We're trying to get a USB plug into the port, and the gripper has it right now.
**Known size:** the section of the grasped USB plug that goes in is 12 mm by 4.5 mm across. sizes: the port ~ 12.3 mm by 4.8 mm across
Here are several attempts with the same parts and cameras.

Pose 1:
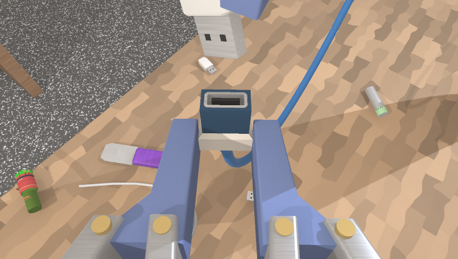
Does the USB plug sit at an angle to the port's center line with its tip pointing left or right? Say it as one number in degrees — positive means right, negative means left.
12.6

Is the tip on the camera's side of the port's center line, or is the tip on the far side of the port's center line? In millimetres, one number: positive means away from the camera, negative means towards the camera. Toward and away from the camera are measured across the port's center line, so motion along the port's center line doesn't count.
0.1
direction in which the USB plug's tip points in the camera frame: [0.22, 0.77, 0.59]

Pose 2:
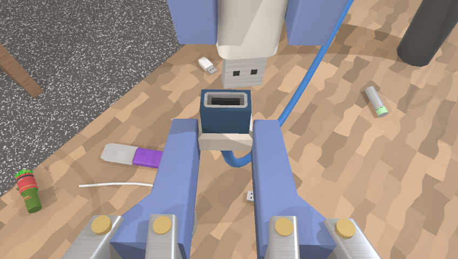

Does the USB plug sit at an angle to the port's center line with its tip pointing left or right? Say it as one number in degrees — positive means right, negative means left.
-3.1

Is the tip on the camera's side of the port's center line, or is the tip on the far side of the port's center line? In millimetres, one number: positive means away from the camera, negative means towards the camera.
0.4
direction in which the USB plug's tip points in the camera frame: [-0.06, 0.64, 0.76]

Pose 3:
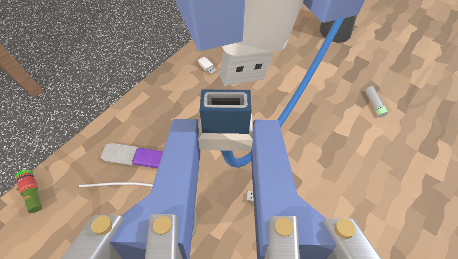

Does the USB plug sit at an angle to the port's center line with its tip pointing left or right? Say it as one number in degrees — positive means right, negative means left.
-8.4

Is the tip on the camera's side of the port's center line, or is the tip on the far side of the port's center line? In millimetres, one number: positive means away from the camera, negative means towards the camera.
-5.1
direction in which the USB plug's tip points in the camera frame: [-0.15, 0.57, 0.81]

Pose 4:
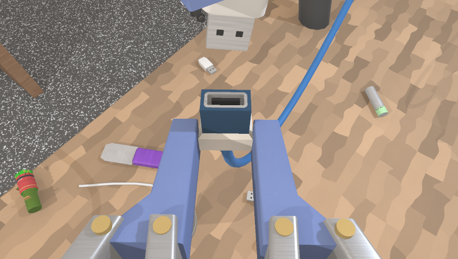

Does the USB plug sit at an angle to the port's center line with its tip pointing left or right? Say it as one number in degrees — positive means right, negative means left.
-7.6

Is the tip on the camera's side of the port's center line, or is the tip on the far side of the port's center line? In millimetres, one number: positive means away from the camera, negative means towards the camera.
5.2
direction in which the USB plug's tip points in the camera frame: [-0.14, 0.58, 0.80]

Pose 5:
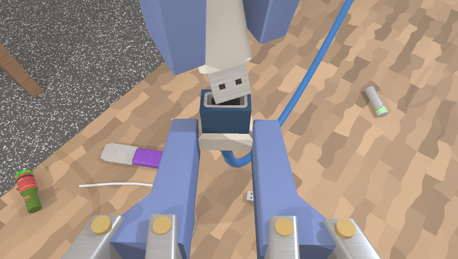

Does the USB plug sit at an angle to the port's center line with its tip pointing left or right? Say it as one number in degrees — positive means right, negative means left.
12.4

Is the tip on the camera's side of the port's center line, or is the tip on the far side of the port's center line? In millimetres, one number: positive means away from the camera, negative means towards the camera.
0.1

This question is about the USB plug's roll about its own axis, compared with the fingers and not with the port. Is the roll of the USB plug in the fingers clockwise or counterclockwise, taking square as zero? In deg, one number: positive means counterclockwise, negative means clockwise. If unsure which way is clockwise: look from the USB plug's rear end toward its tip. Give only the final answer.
-16.1
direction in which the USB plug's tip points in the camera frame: [0.21, 0.76, 0.62]
